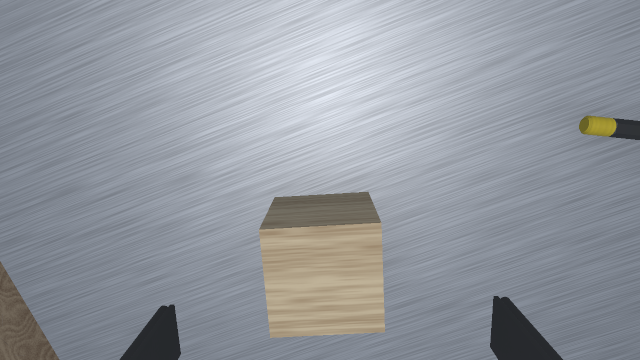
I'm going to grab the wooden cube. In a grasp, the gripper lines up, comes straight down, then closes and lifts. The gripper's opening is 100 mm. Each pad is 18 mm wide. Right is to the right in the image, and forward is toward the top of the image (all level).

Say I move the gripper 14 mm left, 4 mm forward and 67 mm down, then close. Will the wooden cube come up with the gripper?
Yes.

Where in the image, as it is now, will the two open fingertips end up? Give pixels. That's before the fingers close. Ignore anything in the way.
[200, 240] and [406, 234]
